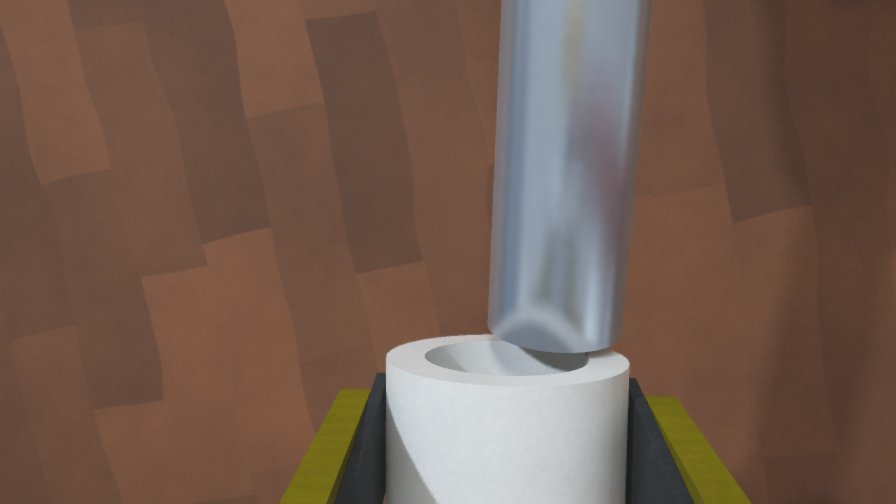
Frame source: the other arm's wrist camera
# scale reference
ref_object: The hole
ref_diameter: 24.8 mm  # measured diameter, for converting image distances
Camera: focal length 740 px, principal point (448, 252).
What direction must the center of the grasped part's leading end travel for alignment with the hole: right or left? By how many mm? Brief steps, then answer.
Tip at (553, 327), hole at (506, 356)
Gap along the axis ≈ 3.4 mm
Pushed straight in, it lands at (553, 347)
Its miss has a component of 47.0 px right
Scale that way ≈ 6.45 px/mm
Offset = 47.0 / 6.45 = 7.3 mm
Answer: left, 7.3 mm
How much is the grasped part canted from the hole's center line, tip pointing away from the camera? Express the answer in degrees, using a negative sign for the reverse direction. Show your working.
If it were straight, the grasped part would be seen about 80° from end-on
It's seen about 70° from end-on
Its tail end leans 80 - 70 = 10° towards the camera, so its tip points away from the camera
Answer: +10
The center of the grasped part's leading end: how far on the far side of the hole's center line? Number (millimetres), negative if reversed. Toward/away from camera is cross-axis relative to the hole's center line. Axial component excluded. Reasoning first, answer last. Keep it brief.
Tip at (553, 327), hole at (506, 356)
Gap along the axis ≈ 3.4 mm
Pushed straight in, it lands at (553, 347)
Its miss has a component of 10.3 px away from the camera
Scale that way ≈ 1.3 px/mm
Offset = 10.3 / 1.3 = 7.9 mm
Answer: +7.9
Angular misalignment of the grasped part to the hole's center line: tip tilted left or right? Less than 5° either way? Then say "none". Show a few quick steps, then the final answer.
Tip at (553, 327)
30 mm back along its center line: (566, 139)
If it were straight, that would be at (558, 138)
The difference has a component of 7.1 px right
At about 6.57 px/mm, that's 7.1 / 6.57 = 1.1 mm
Its tail end leans asin(1.1 / 30) = 2° that way, so its tip points left
Answer: none
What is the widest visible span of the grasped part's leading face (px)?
134 px
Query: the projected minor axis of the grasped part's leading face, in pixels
46 px
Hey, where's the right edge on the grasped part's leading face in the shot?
(621, 331)
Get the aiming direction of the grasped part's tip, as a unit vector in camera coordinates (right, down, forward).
[-0.03, 0.97, 0.26]
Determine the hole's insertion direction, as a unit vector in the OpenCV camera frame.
[-0.01, 1.00, 0.07]
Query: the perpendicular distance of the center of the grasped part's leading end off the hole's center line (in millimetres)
10.7 mm
